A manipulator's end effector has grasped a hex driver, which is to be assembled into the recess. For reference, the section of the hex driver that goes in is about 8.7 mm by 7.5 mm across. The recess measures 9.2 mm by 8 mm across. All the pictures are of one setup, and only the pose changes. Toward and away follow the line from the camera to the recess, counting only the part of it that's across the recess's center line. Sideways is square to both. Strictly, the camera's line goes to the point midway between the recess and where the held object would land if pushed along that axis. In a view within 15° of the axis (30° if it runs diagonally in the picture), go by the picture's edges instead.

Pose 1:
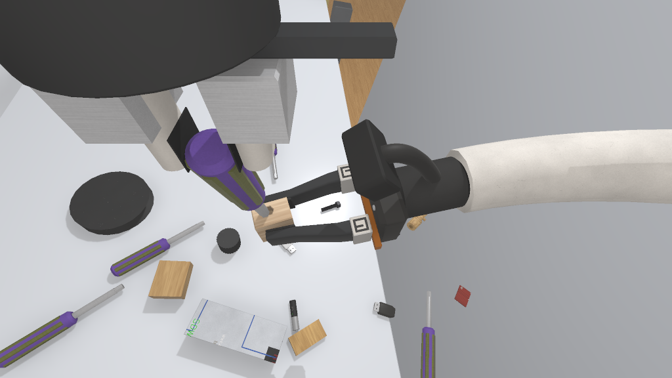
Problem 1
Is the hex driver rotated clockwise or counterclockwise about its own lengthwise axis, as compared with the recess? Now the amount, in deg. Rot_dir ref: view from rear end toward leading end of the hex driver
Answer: 0 degrees
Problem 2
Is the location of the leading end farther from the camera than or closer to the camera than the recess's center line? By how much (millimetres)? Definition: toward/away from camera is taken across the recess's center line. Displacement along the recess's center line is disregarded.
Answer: closer, 1.2 mm
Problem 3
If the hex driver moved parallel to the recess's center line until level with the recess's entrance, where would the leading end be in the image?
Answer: [264, 213]

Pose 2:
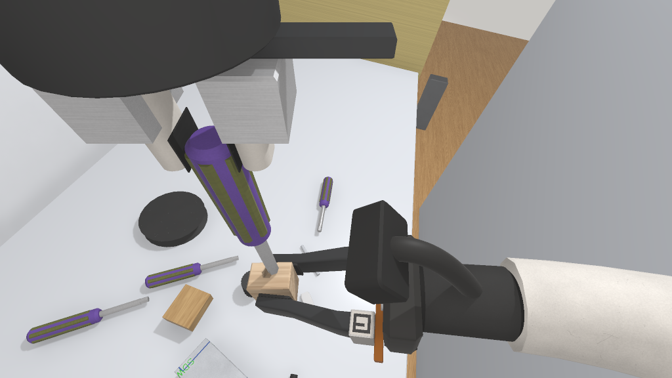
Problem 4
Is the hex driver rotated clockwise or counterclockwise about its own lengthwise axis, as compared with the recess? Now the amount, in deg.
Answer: counterclockwise, 20 degrees
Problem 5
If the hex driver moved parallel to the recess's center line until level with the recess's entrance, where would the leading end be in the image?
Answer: [273, 270]

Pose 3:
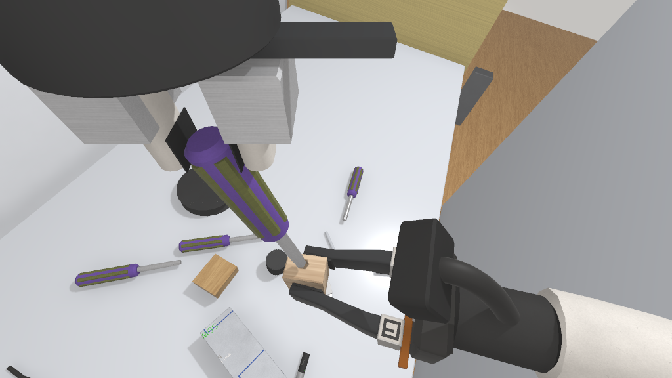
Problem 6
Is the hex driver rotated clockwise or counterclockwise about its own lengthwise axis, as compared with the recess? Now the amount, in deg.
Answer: counterclockwise, 9 degrees
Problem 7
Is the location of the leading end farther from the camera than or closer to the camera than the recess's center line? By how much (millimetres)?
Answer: closer, 1.4 mm
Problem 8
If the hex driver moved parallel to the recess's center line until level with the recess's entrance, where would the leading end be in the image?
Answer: [302, 265]

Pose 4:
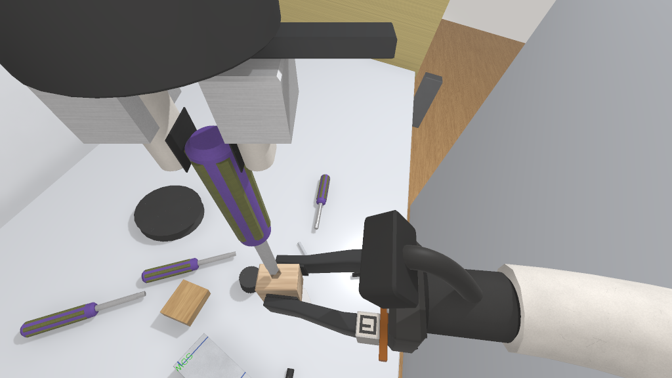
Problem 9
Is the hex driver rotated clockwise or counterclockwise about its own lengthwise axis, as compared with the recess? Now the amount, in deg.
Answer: 0 degrees
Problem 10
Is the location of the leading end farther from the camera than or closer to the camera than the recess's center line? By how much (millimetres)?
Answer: 0.0 mm
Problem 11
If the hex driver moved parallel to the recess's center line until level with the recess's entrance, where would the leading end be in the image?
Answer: [275, 273]

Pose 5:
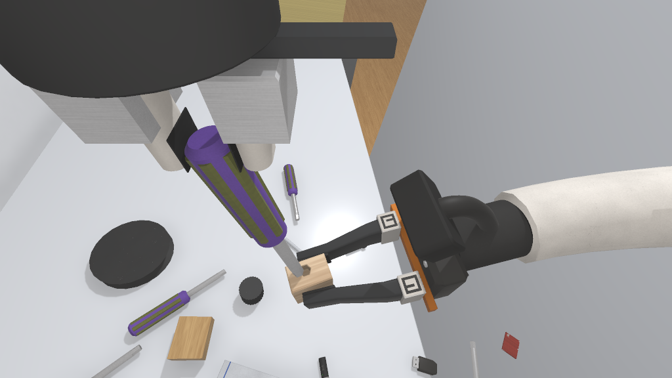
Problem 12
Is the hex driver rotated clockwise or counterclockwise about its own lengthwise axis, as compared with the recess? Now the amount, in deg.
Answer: counterclockwise, 2 degrees
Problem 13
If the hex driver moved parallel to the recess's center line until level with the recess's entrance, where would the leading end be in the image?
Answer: [298, 272]
